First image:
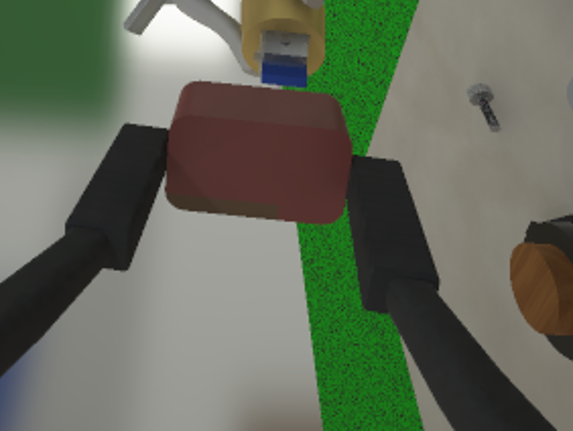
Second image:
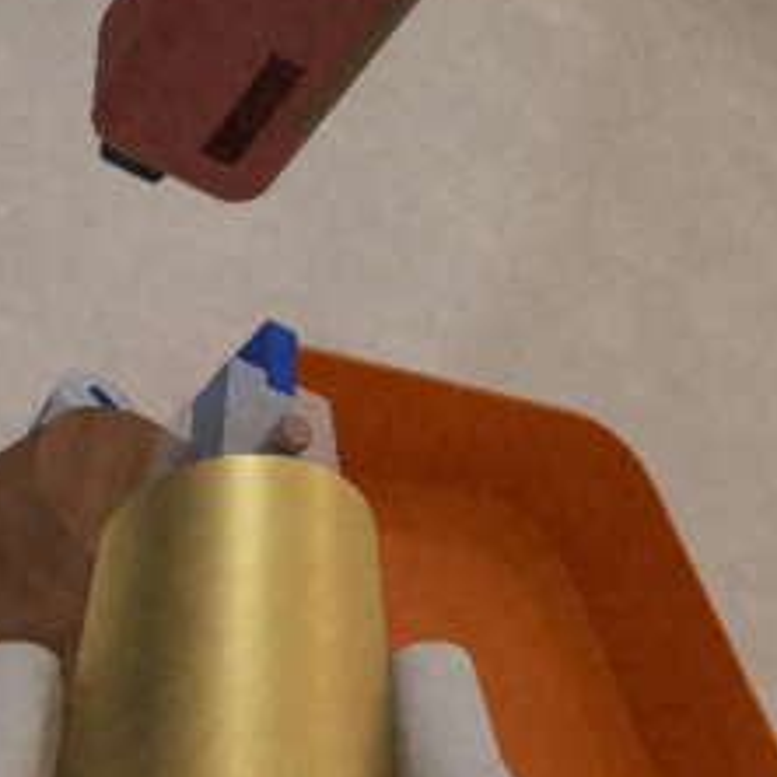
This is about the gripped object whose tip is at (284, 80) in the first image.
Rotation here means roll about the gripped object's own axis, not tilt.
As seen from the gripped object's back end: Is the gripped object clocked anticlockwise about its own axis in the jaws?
no

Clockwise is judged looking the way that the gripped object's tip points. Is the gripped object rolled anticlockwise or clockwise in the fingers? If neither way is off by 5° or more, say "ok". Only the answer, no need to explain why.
clockwise

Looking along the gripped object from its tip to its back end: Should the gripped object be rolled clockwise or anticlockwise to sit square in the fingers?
clockwise

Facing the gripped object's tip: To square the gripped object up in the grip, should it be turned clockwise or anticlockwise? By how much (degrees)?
31.8° clockwise
